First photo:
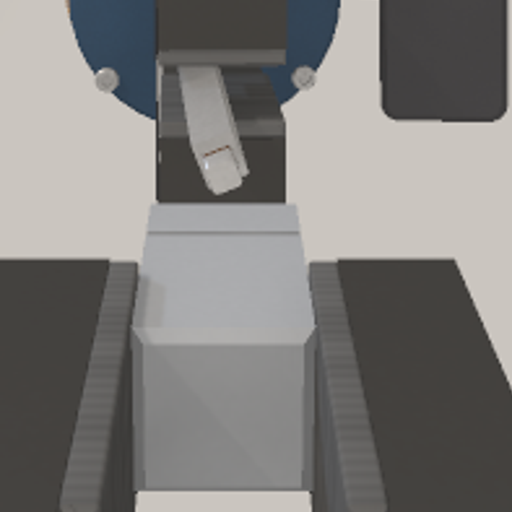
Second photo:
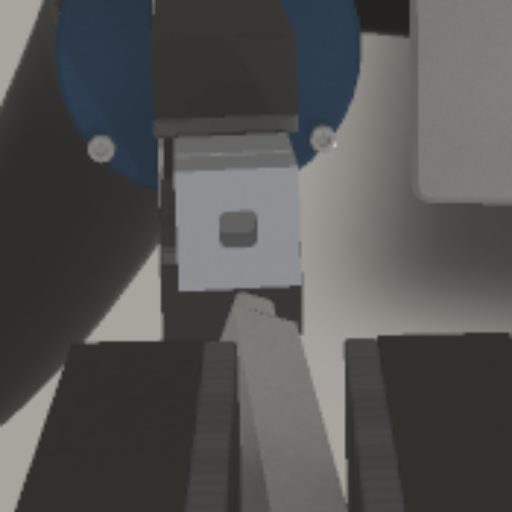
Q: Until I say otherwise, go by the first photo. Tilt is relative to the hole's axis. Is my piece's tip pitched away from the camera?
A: Yes.
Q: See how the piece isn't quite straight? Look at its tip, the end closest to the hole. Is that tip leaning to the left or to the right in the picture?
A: Right
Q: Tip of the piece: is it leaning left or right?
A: Right.
